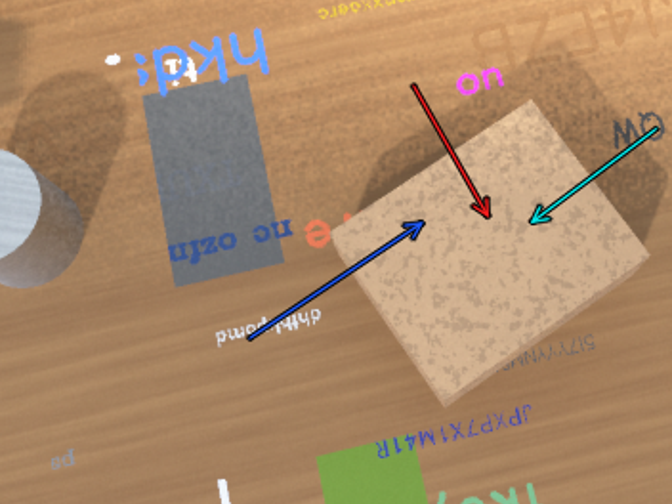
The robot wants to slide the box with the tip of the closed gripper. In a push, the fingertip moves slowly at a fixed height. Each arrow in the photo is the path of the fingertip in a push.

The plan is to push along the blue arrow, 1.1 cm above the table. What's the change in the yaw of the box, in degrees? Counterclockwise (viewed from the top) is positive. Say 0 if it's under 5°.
-36
